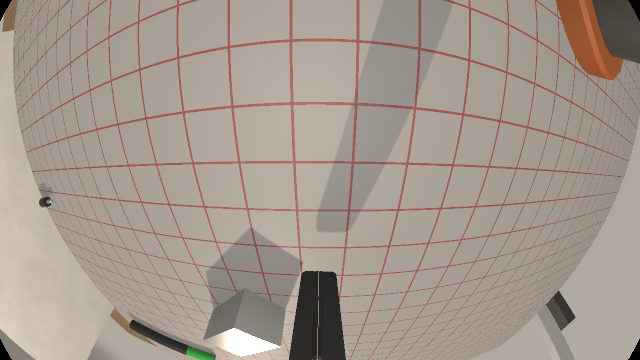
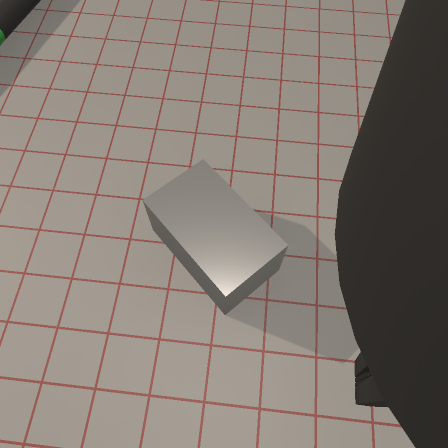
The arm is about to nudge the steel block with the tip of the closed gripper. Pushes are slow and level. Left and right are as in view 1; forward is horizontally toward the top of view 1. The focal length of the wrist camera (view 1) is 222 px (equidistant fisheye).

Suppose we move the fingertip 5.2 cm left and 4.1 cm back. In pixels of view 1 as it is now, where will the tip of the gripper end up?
(238, 307)

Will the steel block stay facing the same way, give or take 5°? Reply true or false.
false
